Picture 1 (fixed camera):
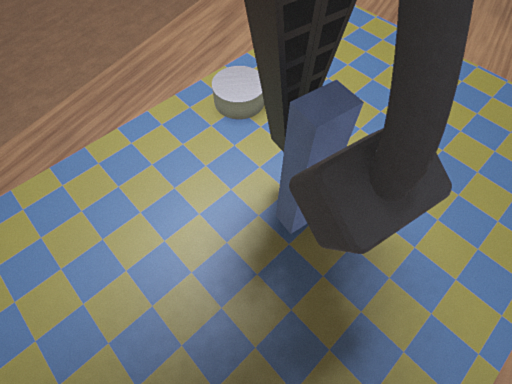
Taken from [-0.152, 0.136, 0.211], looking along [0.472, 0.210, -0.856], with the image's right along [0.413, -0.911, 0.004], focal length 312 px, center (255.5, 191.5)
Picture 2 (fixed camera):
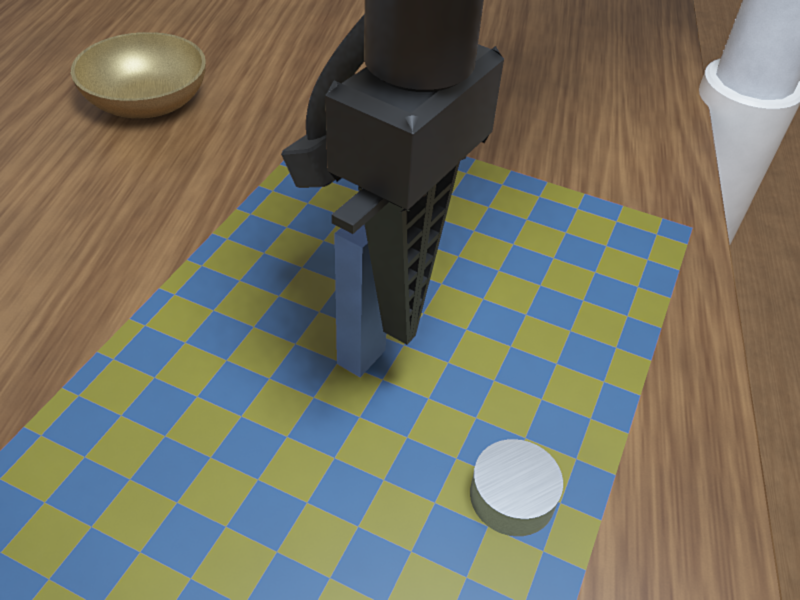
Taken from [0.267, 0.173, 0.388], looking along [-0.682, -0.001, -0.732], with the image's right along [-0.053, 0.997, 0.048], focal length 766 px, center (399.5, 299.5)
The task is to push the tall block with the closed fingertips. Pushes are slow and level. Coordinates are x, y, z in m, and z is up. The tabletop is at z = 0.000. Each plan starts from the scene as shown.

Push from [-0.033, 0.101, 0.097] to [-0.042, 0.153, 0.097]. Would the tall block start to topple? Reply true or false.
true

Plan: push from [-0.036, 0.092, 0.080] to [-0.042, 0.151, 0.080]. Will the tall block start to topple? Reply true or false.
true
